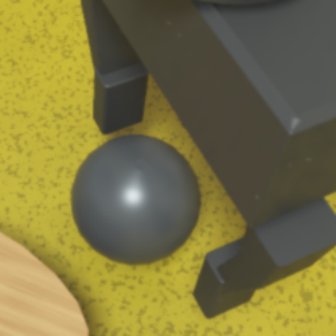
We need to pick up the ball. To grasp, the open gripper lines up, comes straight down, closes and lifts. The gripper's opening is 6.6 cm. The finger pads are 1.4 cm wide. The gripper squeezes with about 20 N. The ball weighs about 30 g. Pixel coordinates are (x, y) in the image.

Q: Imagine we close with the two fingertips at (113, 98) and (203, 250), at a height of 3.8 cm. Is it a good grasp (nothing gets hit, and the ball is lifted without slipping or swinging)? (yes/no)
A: no
